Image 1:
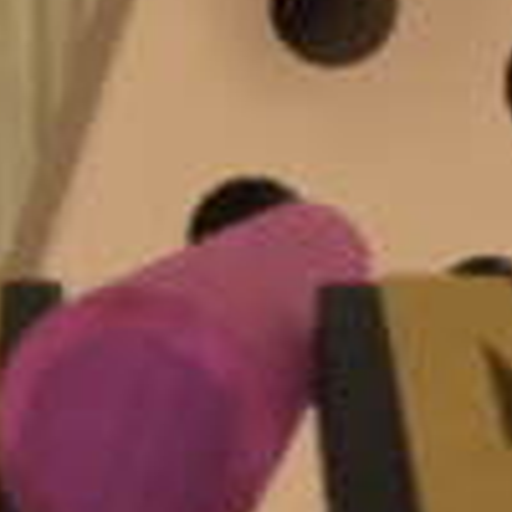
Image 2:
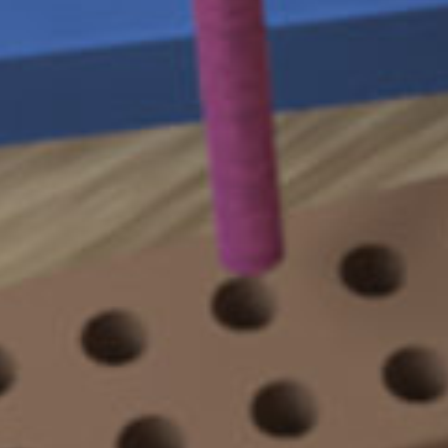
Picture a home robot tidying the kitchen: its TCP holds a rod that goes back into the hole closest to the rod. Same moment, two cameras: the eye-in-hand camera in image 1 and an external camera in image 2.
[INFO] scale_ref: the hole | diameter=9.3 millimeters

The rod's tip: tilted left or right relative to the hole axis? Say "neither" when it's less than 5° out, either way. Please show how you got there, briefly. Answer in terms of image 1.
Tip at [306, 267]
50 mm back along its center line: [227, 341]
If it were straight, that would be at [499, 470]
The difference has a component of 264.7 px left
At about 23.27 px/mm, that's 264.7 / 23.27 = 11.4 mm
Its tail end leans asin(11.4 / 50) = 13° that way, so its tip points right
Answer: Right

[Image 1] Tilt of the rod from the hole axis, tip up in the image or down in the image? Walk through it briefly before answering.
Tip at [306, 267]
50 mm back along its center line: [227, 341]
If it were straight, that would be at [499, 470]
The difference has a component of 124.5 px up in the image
At about 23.51 px/mm, that's 124.5 / 23.51 = 5.3 mm
Its tail end leans asin(5.3 / 50) = 6° that way, so its tip points down in the image
Answer: Down
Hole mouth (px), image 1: [251, 242]
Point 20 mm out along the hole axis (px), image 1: [297, 294]
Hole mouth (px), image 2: [245, 303]
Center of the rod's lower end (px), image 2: [252, 261]
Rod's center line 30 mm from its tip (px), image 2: [234, 68]
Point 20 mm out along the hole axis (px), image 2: [240, 207]
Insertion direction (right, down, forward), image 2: [0.04, 0.68, 0.73]
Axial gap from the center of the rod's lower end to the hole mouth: 11.0 mm
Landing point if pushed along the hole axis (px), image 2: [254, 313]
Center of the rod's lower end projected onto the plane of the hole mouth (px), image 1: [280, 240]
